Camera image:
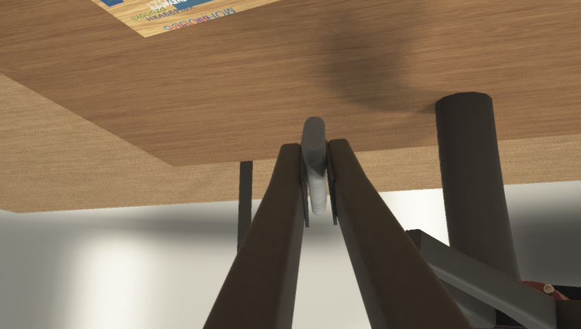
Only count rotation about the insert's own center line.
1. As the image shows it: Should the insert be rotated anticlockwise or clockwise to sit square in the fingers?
anticlockwise
